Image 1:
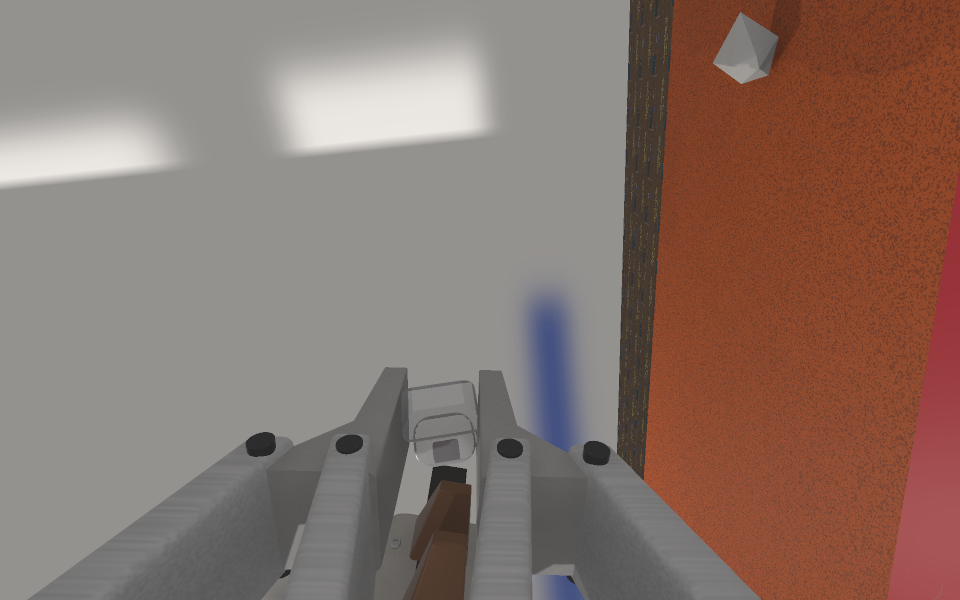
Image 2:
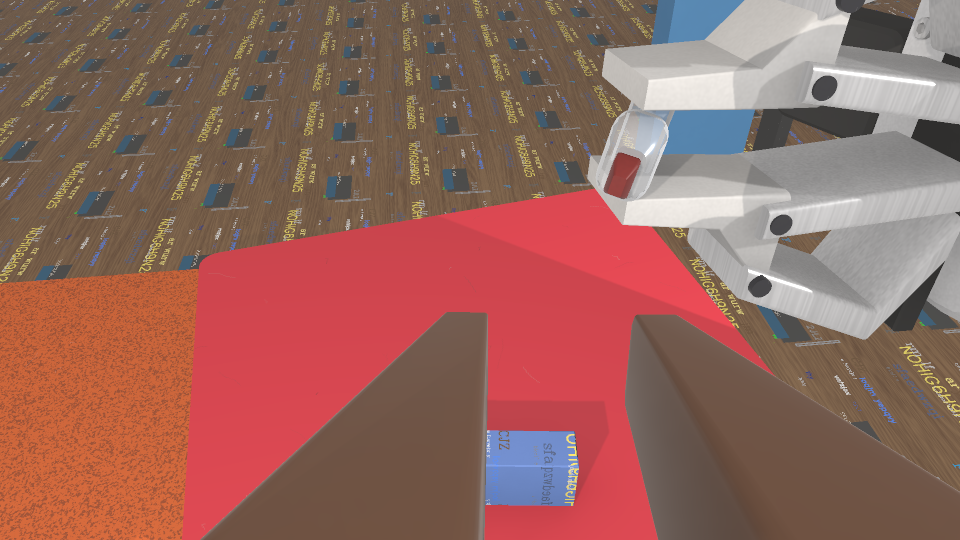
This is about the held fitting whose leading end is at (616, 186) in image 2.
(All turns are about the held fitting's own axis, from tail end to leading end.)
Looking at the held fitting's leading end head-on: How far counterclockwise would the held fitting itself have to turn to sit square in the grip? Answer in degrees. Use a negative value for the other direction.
10

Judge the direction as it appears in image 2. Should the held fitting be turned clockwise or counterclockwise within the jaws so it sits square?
counterclockwise
